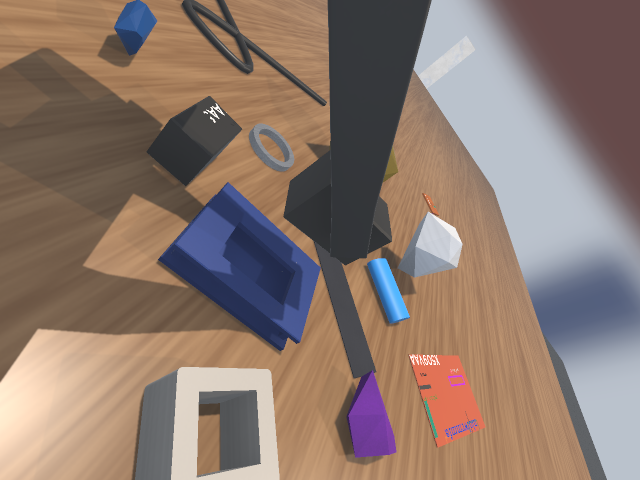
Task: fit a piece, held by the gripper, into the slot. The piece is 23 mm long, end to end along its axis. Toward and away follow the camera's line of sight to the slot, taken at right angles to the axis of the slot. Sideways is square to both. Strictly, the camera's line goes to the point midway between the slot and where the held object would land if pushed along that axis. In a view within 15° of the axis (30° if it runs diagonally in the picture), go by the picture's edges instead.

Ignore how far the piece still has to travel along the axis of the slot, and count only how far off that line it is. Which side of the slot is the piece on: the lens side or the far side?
the far side
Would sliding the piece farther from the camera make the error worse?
Yes
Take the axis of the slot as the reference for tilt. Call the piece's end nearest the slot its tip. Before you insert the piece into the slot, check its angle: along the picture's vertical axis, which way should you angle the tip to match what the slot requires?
Down
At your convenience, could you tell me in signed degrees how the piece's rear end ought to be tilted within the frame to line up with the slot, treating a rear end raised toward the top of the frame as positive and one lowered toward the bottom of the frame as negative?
+2°
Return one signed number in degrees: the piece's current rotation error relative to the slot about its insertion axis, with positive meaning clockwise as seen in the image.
-12
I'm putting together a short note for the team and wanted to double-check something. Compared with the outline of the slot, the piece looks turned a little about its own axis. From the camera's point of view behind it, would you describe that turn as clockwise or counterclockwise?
Counterclockwise
